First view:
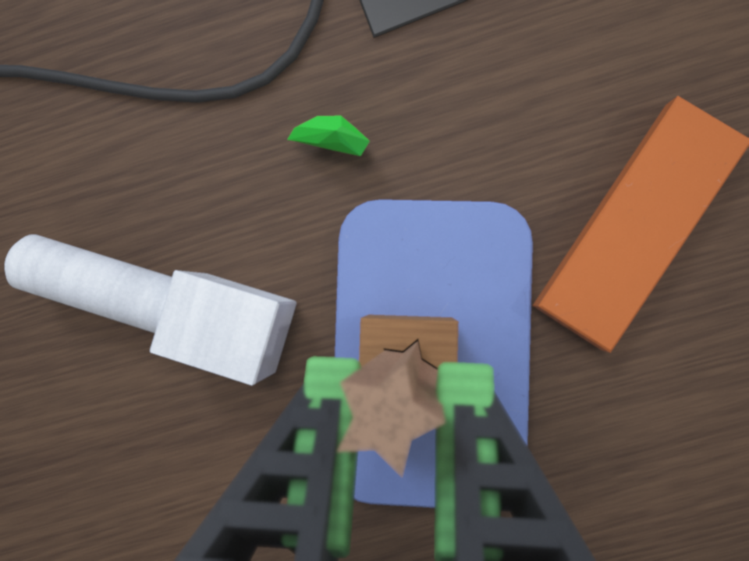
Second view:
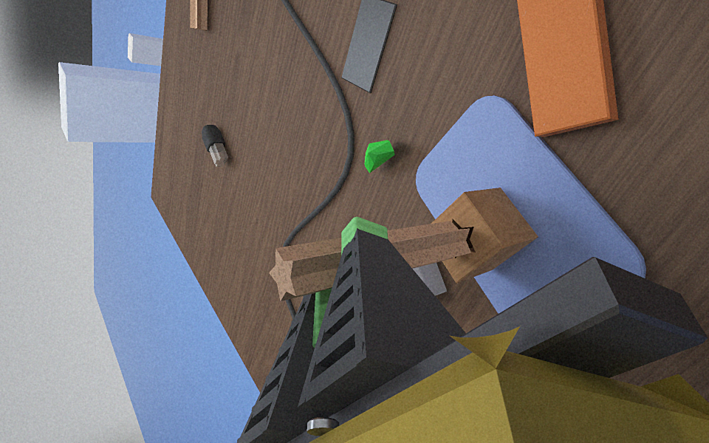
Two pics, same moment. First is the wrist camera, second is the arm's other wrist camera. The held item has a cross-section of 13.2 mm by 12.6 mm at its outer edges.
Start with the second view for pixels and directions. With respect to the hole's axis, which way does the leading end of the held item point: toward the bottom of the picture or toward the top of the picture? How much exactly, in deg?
down, 2°
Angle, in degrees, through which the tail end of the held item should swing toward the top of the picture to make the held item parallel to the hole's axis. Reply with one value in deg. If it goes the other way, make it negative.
-2
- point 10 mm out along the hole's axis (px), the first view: (407,373)
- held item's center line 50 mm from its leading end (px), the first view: (394,398)
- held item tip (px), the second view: (456,239)
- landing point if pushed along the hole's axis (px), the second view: (459,239)
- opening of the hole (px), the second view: (459,239)
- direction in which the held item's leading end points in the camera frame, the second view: [0.78, -0.10, 0.62]
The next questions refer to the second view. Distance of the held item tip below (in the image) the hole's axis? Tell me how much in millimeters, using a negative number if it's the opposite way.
0.1
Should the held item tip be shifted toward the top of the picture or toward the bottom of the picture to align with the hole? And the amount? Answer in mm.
up, 0.1 mm
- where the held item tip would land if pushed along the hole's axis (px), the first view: (407,367)
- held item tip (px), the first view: (407,368)
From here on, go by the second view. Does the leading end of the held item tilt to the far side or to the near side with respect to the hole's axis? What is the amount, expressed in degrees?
near side, 2°
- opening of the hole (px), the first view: (407,367)
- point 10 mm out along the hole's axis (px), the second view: (442,243)
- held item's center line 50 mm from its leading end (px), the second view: (340,263)
